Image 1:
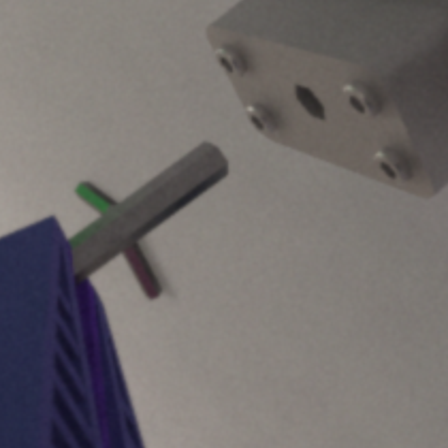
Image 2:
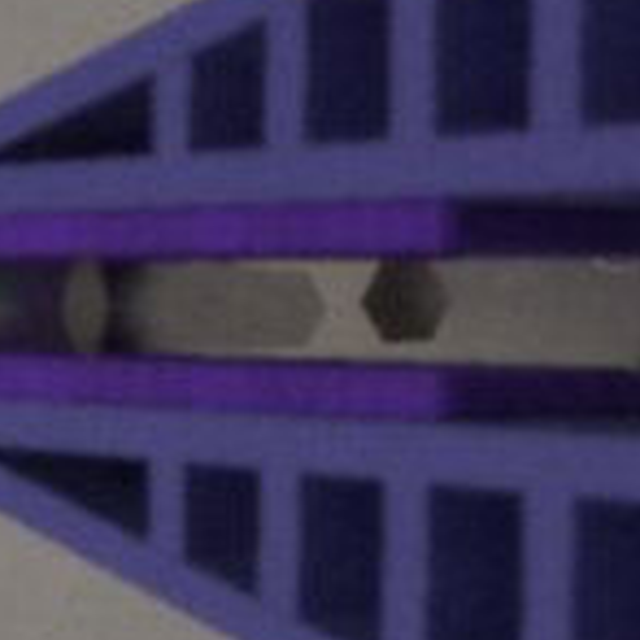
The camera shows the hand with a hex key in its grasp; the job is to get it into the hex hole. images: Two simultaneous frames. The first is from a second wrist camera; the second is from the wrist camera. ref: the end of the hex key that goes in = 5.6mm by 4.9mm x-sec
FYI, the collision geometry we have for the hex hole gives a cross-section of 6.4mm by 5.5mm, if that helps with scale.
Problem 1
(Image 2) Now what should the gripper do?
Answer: Swing the hex key's tail end 4° down in the image, pivoting on its tip. Move the hex key 0.9 mm down in the image and 3.5 mm toward the camera. Then push it straight in.
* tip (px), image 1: (218, 156)
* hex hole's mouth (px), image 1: (310, 102)
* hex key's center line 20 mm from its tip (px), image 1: (102, 240)
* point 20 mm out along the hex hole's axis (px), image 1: (198, 193)
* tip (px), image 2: (286, 309)
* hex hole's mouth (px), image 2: (405, 301)
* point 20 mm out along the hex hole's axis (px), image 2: (309, 320)
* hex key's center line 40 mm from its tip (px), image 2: (15, 306)
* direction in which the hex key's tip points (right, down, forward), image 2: [0.46, -0.01, 0.89]
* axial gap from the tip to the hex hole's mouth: 13.8 mm
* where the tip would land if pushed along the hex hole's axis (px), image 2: (353, 297)
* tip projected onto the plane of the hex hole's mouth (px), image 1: (293, 95)
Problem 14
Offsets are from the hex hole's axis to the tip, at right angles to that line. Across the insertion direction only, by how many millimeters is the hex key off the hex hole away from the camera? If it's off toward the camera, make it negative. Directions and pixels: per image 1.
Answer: +2.9 mm
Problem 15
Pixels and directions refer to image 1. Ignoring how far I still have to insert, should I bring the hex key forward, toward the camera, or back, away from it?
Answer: I should bring it forward.
